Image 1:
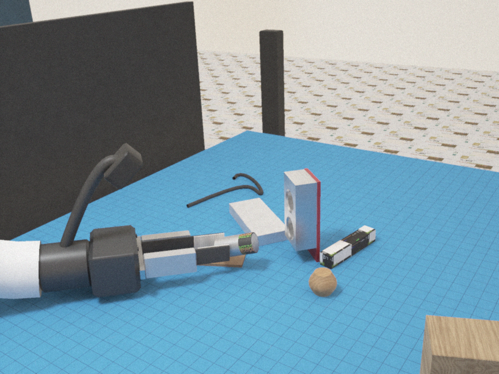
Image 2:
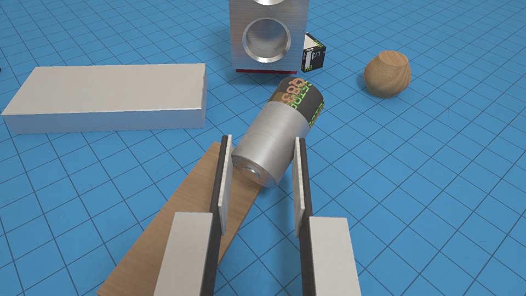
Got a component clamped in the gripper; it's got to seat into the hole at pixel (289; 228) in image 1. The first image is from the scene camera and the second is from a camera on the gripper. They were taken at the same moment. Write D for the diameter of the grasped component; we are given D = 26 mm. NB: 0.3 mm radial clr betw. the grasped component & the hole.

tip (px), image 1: (255, 242)
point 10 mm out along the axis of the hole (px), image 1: (282, 229)
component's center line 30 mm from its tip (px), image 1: (232, 245)
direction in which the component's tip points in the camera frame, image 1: [0.91, -0.18, -0.36]
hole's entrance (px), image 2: (266, 41)
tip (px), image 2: (302, 94)
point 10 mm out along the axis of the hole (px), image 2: (266, 49)
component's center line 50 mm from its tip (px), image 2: (252, 172)
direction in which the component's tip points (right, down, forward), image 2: [0.51, -0.78, 0.37]
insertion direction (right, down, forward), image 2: [0.03, -0.73, 0.68]
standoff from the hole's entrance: 51 mm
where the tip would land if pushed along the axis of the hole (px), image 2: (297, 44)
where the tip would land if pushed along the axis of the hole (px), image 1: (294, 236)
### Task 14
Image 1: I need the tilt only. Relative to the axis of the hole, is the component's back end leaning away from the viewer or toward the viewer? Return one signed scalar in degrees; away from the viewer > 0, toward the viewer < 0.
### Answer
33.3
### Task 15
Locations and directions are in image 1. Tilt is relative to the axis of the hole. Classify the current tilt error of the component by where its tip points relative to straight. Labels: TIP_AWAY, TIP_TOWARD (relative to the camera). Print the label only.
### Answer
TIP_TOWARD
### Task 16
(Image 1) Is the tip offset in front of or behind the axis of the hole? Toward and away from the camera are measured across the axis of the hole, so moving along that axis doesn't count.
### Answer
in front
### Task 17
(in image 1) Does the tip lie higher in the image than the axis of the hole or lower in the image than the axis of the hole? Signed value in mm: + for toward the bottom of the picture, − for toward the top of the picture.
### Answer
11
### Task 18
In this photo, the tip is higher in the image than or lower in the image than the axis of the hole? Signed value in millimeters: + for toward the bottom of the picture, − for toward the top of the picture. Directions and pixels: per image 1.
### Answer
11
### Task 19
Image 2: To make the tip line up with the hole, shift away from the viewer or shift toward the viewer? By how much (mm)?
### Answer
toward, 4 mm
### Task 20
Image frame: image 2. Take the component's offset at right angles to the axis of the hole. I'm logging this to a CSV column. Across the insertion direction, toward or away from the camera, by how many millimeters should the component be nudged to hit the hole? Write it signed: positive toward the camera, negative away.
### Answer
4
